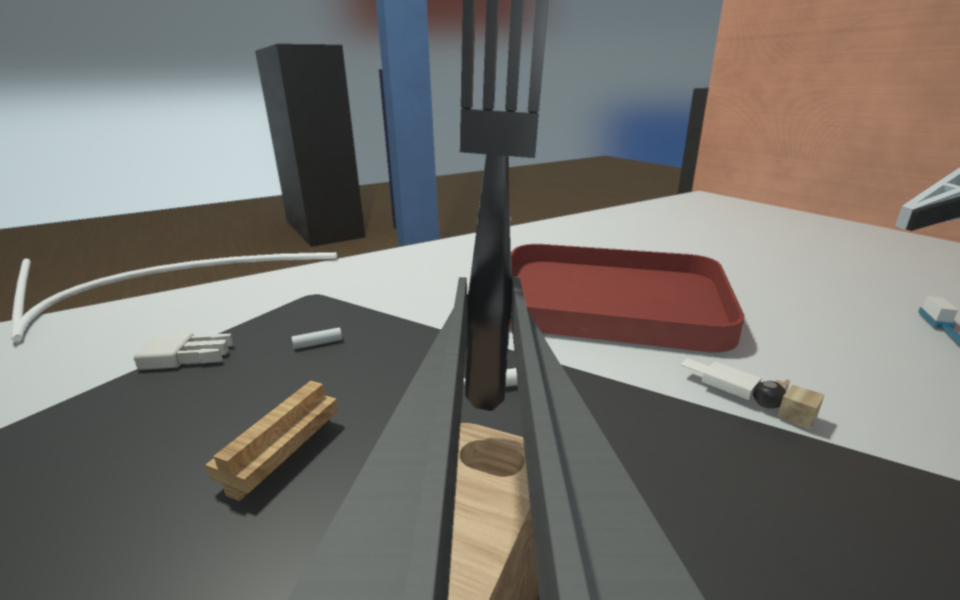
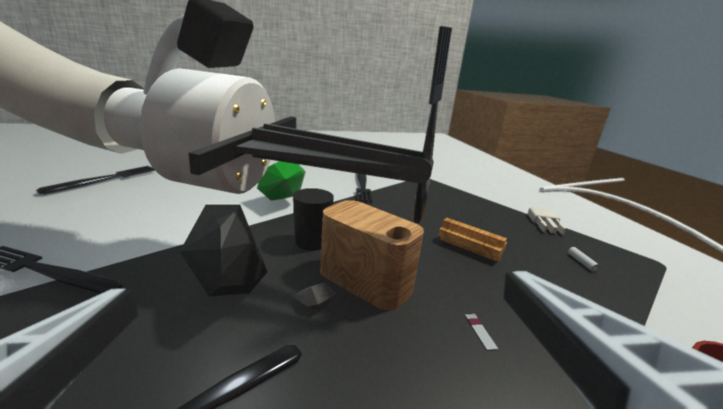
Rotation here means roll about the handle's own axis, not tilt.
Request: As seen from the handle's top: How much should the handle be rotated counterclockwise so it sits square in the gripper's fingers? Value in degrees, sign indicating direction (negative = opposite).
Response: +12
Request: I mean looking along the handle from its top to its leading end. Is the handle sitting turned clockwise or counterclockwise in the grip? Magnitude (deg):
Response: 12 degrees clockwise
